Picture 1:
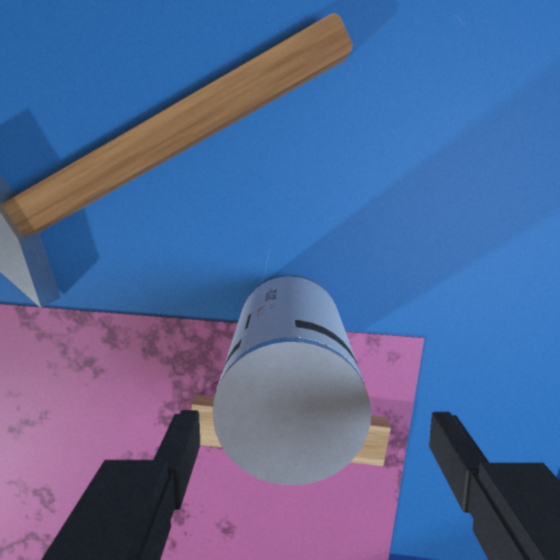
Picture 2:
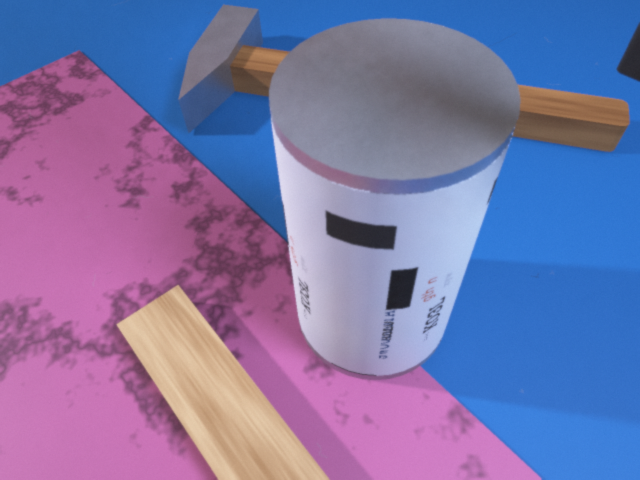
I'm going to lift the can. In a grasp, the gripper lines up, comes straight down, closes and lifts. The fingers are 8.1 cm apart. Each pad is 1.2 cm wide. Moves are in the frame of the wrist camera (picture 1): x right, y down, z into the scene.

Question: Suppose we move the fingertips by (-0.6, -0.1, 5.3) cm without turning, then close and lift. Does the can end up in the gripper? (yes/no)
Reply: yes
